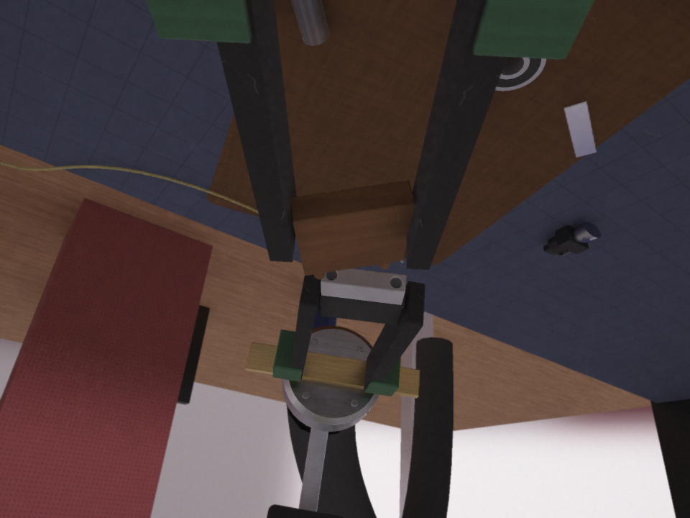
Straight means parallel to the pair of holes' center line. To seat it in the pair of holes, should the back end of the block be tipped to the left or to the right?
right
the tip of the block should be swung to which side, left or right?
left
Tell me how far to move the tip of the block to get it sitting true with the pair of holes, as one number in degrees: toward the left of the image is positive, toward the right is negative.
2°
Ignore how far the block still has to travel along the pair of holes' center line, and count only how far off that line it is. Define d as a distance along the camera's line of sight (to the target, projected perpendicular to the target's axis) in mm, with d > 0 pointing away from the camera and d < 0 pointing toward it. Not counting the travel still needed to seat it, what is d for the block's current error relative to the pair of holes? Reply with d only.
1.9
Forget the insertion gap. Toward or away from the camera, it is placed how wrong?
Too far away from the camera
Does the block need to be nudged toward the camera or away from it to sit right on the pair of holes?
Toward it
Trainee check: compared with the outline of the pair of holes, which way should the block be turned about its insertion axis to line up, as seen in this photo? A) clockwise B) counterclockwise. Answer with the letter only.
A
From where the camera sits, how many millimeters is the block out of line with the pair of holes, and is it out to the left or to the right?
5.7 mm, to the left
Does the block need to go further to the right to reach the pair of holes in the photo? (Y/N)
Y
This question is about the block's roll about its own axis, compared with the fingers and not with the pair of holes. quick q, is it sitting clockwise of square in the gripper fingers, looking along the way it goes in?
no
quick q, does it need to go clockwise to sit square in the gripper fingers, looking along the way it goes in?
yes
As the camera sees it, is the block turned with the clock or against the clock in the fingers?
against
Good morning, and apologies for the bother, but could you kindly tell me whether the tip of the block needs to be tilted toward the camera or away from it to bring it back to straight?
Toward
